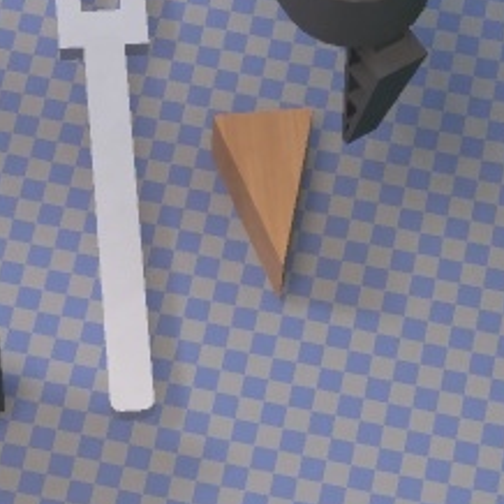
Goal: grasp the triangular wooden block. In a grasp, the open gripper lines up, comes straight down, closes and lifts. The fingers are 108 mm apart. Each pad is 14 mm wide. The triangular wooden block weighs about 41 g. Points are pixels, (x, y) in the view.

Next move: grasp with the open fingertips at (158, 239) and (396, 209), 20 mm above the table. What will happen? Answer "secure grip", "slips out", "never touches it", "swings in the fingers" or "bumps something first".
secure grip
